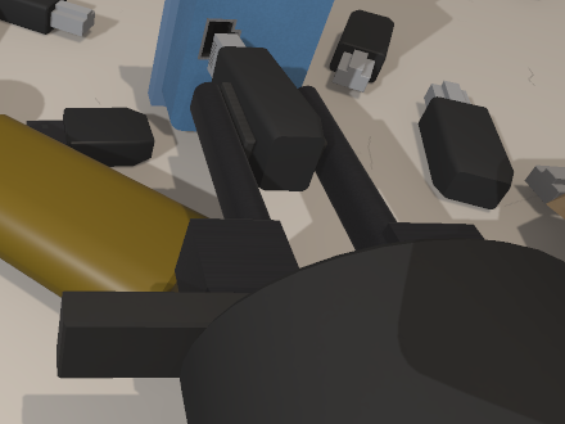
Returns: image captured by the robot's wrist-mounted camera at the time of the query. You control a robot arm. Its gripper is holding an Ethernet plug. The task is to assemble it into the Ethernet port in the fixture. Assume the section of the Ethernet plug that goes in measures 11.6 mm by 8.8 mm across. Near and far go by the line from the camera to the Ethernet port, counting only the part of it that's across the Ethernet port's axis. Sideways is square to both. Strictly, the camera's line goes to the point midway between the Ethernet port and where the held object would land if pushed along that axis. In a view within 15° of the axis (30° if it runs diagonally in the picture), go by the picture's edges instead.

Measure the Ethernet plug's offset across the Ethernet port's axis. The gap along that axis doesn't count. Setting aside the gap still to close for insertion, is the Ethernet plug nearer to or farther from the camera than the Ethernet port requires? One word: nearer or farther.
farther
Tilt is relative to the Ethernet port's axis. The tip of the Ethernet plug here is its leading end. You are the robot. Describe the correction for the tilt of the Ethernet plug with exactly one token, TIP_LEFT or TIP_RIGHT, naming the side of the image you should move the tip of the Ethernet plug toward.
TIP_RIGHT
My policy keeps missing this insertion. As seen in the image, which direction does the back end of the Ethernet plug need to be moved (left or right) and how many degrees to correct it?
Left, 3 degrees
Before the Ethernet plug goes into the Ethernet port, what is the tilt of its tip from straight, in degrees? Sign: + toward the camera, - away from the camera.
-4°
